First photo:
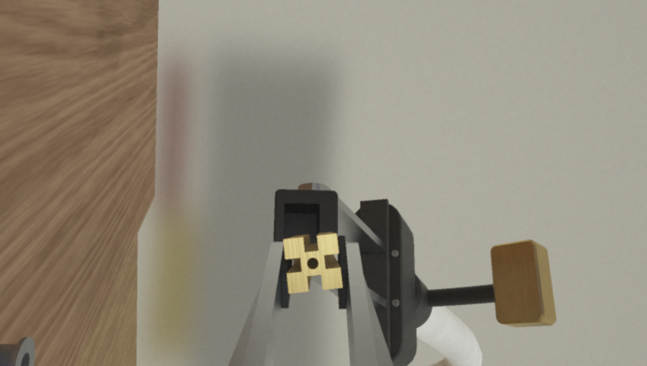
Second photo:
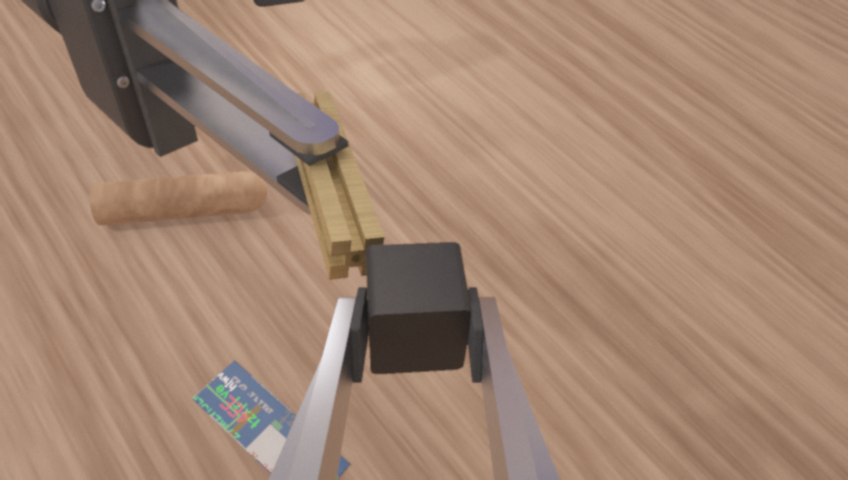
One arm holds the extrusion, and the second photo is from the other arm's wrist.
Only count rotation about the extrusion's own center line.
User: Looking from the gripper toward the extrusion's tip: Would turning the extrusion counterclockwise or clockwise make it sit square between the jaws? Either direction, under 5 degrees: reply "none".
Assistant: clockwise
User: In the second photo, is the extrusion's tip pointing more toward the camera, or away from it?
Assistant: toward
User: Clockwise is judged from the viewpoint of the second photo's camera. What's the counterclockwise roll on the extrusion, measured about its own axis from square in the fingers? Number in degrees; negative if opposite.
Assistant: -7
